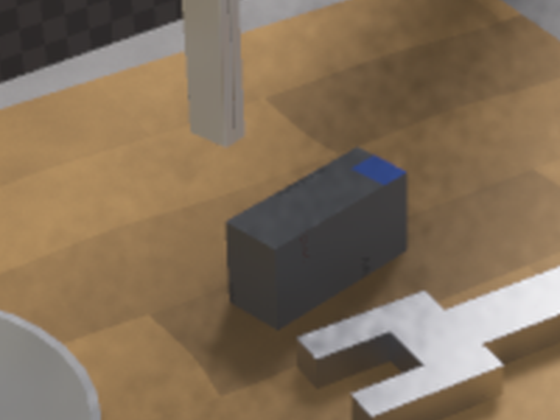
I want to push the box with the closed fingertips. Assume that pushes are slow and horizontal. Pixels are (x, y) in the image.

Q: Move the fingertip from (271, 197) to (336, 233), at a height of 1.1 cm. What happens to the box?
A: It slides, and turns clockwise by about 25° (seen from above).

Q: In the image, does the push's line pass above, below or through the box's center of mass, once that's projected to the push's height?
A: Above it

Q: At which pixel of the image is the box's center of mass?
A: (318, 236)
